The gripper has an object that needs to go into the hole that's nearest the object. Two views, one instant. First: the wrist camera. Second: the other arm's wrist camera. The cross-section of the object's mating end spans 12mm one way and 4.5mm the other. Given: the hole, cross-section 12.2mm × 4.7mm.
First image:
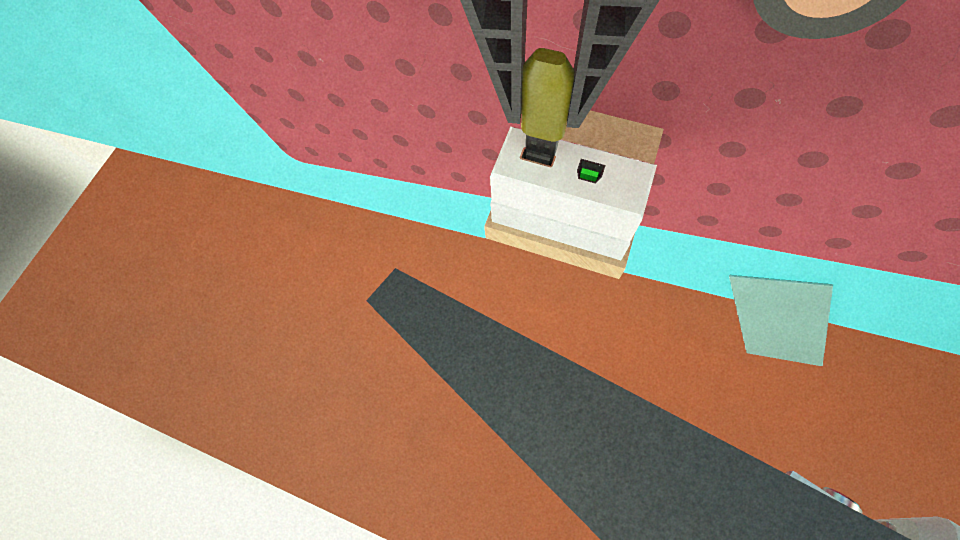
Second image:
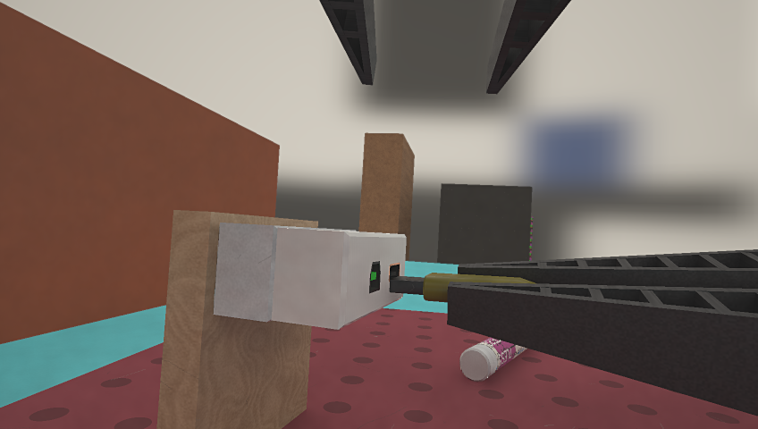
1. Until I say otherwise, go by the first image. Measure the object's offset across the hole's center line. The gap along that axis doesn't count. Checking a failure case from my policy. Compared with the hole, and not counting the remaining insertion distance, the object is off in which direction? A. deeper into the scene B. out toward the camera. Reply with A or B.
A
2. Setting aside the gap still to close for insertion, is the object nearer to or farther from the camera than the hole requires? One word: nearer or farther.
farther
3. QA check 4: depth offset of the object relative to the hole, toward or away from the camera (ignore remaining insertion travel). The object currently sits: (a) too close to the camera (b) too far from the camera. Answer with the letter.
b
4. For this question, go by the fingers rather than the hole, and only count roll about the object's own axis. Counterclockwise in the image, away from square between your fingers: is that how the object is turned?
No
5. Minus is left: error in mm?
1.1 mm
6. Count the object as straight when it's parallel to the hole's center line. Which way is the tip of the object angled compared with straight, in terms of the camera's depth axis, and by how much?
Away from the camera, 1.6°
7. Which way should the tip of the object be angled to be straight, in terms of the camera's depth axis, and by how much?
Toward the camera, 1.6°
